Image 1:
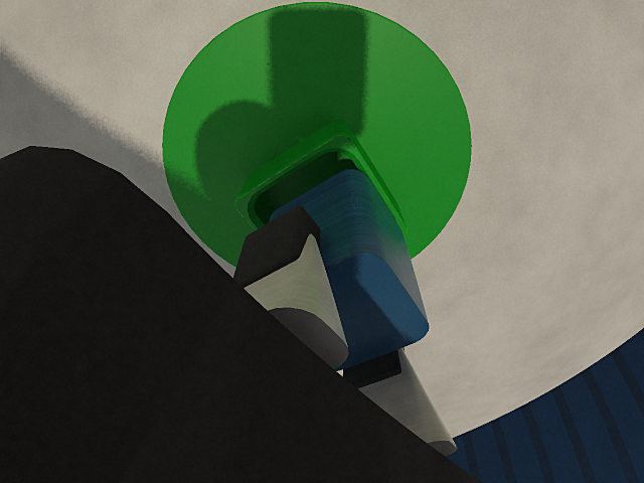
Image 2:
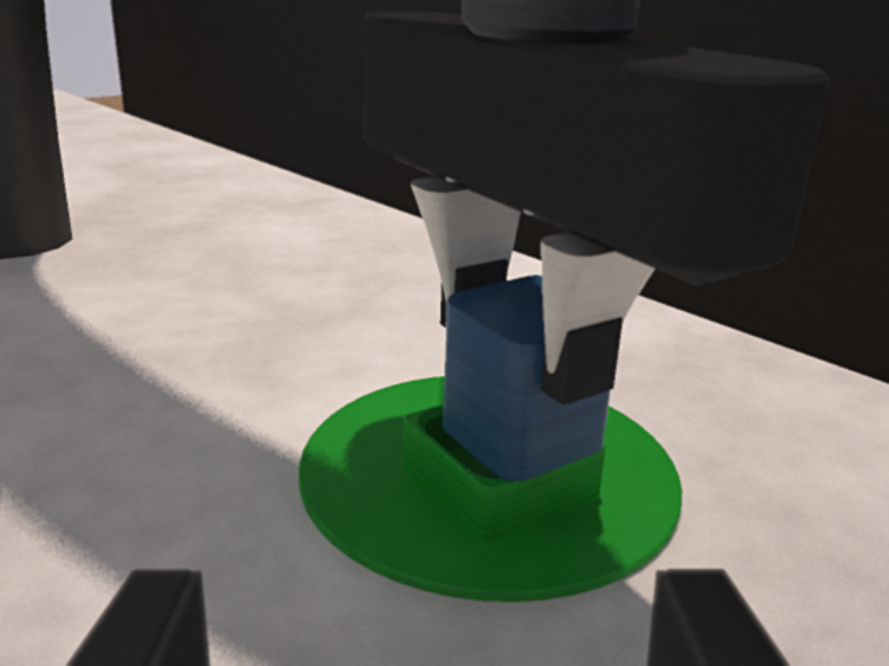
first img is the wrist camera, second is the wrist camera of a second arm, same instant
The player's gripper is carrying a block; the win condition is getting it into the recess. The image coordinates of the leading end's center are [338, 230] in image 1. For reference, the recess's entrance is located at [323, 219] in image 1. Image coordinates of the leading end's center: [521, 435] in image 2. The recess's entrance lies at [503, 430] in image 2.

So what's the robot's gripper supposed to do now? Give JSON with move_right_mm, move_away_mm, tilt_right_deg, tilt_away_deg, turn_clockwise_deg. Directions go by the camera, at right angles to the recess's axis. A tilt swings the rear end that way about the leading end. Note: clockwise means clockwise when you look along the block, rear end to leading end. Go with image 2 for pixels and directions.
{"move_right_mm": -5.7, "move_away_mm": 3.4, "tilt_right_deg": 0, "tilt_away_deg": 2, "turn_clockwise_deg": 0}
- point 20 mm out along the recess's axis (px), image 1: [323, 254]
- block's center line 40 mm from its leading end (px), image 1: [342, 317]
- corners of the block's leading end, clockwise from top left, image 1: [262, 217], [357, 161], [409, 242], [322, 284]
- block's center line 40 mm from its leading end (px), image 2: [531, 315]
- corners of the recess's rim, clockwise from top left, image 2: [415, 417], [514, 388], [594, 442], [489, 480]
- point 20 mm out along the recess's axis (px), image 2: [507, 372]
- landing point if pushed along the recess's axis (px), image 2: [521, 437]
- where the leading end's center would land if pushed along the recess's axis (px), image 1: [338, 229]
